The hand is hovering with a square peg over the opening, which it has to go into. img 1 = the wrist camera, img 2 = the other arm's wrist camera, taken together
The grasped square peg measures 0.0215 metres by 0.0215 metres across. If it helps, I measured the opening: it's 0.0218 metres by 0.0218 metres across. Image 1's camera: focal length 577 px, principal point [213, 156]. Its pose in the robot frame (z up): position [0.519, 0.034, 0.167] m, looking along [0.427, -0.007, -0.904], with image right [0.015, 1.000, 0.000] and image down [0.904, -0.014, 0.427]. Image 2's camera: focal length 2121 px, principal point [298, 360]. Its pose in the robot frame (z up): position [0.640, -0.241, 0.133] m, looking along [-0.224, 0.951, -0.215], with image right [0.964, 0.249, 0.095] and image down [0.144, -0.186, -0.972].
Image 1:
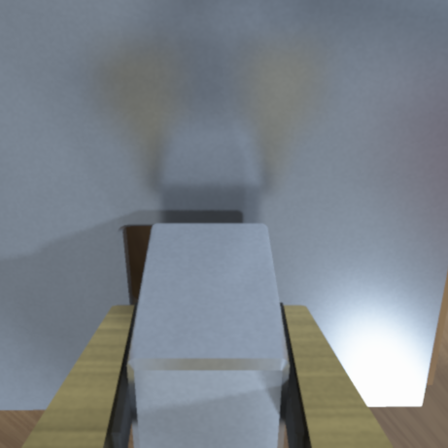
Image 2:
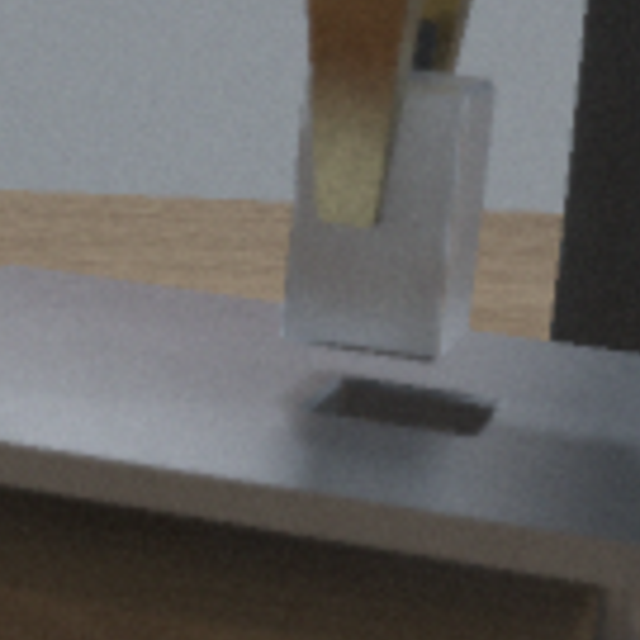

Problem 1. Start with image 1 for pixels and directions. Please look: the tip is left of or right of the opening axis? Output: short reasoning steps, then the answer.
Tip at [209, 267], opening at [177, 272]
Gap along the axis ≈ 6.7 mm
Pushed straight in, it lands at [209, 248]
Its miss has a component of 30.7 px right
Scale that way ≈ 4.85 px/mm
Offset = 30.7 / 4.85 = 6.3 mm
Final answer: right
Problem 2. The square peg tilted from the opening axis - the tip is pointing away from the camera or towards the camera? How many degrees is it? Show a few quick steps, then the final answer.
If it were straight, the square peg would be seen about 36° from end-on
It's seen about 36° from end-on
Its tail end leans 36 - 36 = 0°
Final answer: 0°
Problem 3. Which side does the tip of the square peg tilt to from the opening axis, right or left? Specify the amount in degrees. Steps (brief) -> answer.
Tip at [209, 267]
30 mm back along its center line: [208, 390]
If it were straight, that would be at [208, 390]
The difference has a component of 0.0 px left
At about 6.83 px/mm, that's 0.0 / 6.83 = 0.0 mm
Its tail end leans asin(0.0 / 30) = 0° that way
Final answer: 0°
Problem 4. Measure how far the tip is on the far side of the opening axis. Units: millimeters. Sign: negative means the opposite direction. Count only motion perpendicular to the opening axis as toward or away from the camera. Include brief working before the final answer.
Image 1: tip at [209, 267], opening at [177, 272]
Image 2: tip at [375, 339], opening at [404, 404]
Let g be the gap along the axis, d the offset away from image 1's camera, and s the offset to the right in image 1
s ≈ 6.3 mm
In image 1 it looks -1.4 mm out along the axis: 0.6 g + 0.8 d - 0.03 s = -1.4
In image 2 it looks 8.3 mm out along the axis: 0.97 g - 0.06 d + 0.22 s = 8.3
Solving: g = 6.7 mm, d = -6.6 mm
Final answer: -6.6
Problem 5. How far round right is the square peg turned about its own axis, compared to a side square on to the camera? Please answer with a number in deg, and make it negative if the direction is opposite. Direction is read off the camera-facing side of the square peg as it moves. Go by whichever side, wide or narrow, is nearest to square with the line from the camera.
-1
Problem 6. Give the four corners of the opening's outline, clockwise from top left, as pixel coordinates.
[121, 228], [230, 227], [230, 313], [129, 314]
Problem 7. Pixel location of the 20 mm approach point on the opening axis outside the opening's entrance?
[171, 341]
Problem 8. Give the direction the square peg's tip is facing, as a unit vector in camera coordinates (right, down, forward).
[0.00, -0.43, 0.90]
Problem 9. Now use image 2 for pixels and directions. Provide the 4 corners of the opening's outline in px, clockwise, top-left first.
[303, 409], [342, 376], [499, 400], [471, 435]
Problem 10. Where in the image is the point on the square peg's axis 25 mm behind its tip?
[395, 154]
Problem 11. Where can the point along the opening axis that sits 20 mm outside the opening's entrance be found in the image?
[420, 254]
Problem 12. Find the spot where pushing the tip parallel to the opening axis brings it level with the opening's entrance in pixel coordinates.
[370, 387]
